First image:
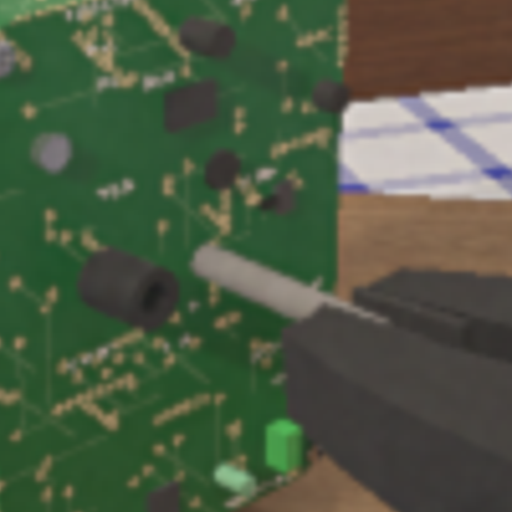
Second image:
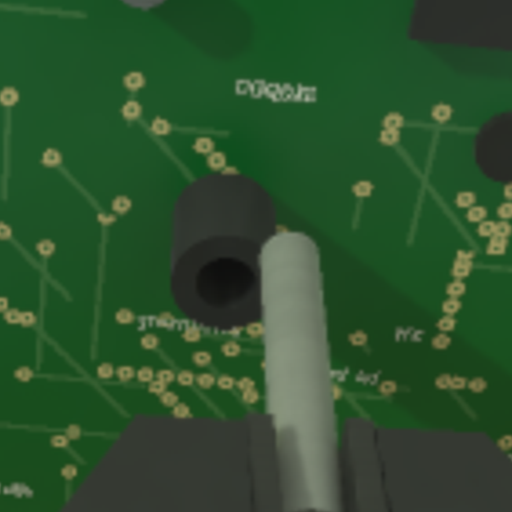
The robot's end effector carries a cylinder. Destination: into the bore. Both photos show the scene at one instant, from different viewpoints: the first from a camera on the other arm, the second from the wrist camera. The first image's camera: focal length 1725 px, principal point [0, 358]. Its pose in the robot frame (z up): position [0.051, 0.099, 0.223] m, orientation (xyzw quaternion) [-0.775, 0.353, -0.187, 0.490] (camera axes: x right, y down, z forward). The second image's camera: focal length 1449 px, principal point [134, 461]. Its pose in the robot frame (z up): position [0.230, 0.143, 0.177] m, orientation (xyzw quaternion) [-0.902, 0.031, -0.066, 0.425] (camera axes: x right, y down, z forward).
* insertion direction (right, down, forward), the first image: [-0.62, -0.32, 0.71]

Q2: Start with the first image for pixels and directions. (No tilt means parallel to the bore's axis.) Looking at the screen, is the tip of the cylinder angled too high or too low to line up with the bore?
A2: Too high

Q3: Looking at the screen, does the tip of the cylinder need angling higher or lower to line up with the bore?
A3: Lower
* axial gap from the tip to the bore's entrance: 7.1 mm
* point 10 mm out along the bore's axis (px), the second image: [227, 337]
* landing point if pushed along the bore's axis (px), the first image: [175, 248]
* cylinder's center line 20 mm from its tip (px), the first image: [293, 299]
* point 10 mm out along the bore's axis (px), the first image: [195, 317]
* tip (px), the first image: [205, 259]
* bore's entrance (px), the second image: [225, 283]
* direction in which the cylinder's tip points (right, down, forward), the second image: [0.04, -0.66, 0.75]
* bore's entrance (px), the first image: [154, 300]
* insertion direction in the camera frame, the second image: [0.04, -0.63, 0.78]
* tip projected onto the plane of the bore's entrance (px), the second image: [285, 220]
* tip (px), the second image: [289, 257]
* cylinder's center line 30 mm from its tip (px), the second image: [304, 460]
